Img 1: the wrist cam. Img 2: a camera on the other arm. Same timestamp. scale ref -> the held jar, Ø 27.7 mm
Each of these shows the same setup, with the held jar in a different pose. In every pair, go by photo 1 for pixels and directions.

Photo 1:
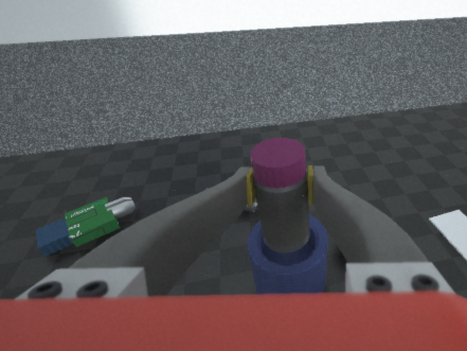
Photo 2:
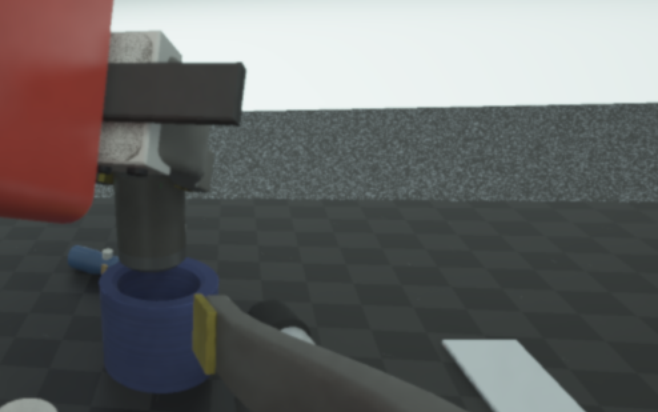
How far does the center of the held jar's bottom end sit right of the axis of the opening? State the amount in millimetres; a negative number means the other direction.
-0.6
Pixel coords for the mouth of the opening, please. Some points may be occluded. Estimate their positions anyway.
(287, 238)
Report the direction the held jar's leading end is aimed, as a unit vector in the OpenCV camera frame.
[0.03, 0.82, 0.57]

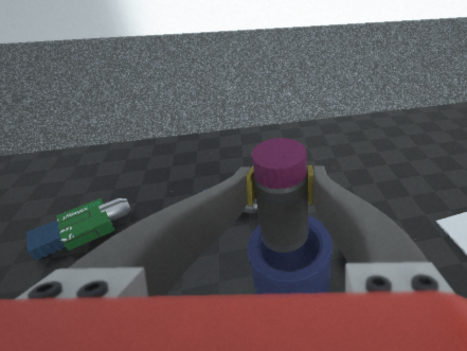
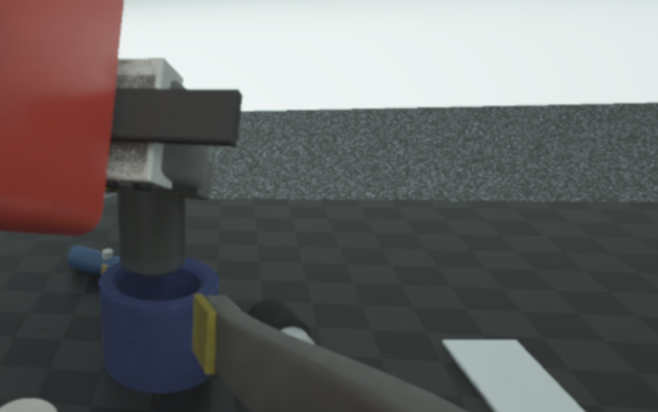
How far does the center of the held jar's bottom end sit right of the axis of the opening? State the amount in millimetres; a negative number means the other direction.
-2.6
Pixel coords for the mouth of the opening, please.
(290, 242)
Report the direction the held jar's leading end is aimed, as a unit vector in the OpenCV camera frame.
[0.01, 0.81, 0.59]

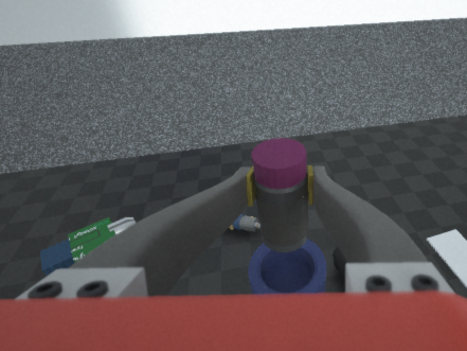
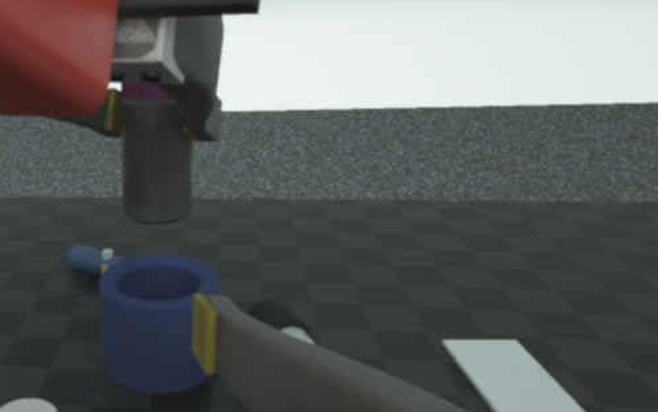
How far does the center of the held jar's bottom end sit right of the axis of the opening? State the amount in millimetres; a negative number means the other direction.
0.0
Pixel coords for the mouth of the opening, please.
(287, 265)
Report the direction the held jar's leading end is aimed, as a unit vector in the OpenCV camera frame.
[0.01, 0.81, 0.59]

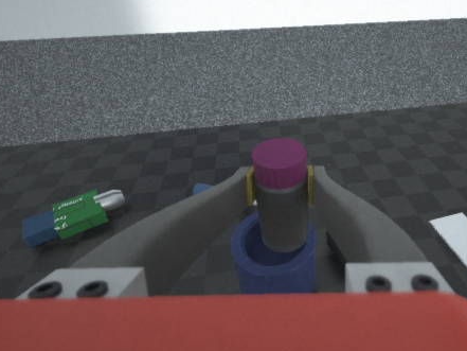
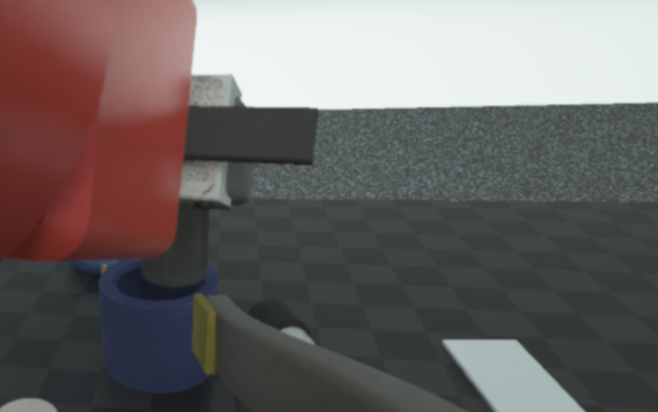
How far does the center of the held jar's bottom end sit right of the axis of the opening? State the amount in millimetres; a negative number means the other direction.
7.0
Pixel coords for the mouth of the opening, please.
(273, 237)
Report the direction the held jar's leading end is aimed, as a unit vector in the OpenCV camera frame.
[0.01, 0.81, 0.59]

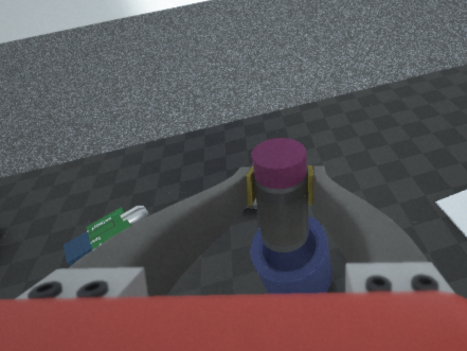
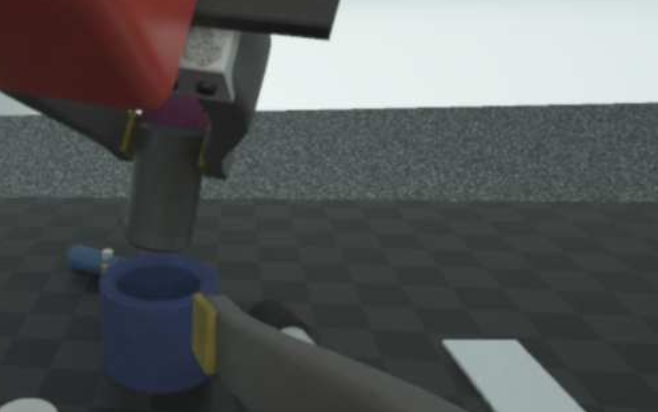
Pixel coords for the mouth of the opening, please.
(288, 243)
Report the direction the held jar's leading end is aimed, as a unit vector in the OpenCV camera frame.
[0.01, 0.81, 0.59]

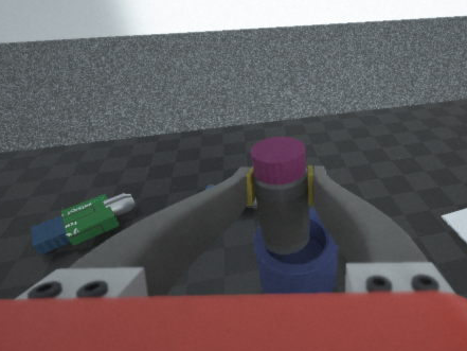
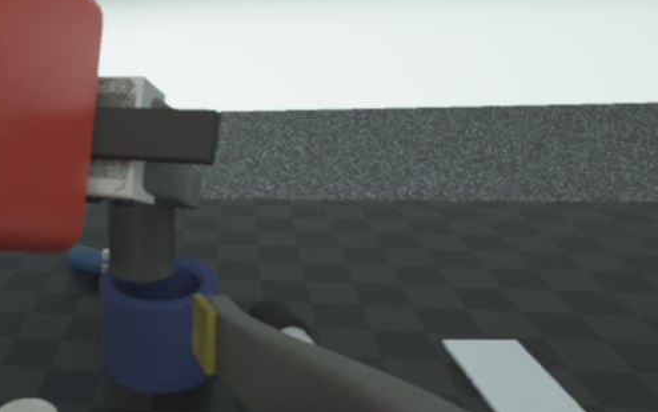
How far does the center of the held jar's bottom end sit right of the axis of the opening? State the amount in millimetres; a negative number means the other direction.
-6.0
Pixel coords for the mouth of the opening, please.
(296, 236)
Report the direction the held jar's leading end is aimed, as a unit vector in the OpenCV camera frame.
[0.03, 0.85, 0.52]
